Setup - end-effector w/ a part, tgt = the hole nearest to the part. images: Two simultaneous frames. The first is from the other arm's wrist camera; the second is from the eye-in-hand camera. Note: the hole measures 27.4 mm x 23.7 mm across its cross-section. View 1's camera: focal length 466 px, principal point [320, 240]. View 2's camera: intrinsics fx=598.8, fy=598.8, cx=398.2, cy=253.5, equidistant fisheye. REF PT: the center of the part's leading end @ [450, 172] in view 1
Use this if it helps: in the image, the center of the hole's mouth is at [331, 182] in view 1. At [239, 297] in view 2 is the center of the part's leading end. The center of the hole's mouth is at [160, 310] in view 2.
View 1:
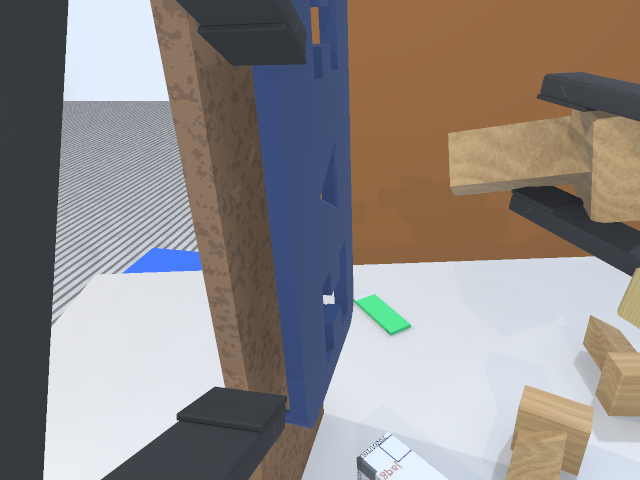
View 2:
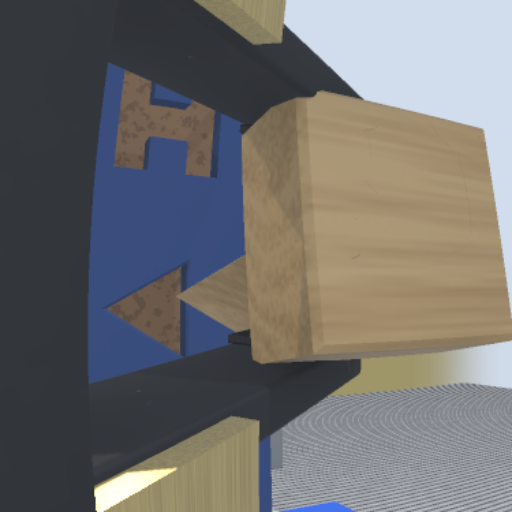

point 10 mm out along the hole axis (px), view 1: [356, 183]
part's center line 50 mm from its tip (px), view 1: [604, 154]
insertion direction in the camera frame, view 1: [-0.96, -0.08, 0.26]
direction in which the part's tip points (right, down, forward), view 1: [-0.94, 0.07, 0.33]
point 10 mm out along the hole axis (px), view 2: [169, 311]
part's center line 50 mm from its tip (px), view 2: [365, 241]
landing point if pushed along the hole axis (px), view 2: [182, 297]
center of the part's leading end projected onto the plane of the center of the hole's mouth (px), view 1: [335, 167]
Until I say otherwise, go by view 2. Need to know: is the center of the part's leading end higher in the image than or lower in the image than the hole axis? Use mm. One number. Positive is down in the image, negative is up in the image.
-4.1
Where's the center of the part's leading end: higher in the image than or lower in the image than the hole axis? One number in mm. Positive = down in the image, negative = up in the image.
-4.1
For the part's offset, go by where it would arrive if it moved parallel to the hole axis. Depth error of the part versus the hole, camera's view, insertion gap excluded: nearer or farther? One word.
farther
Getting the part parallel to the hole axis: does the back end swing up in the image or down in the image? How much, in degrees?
down, 9°
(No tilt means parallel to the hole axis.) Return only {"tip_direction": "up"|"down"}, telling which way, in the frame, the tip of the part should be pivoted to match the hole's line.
{"tip_direction": "up"}
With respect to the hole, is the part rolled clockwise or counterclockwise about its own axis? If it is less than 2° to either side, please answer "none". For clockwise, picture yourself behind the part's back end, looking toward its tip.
none
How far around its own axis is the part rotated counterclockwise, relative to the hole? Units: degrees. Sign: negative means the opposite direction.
1
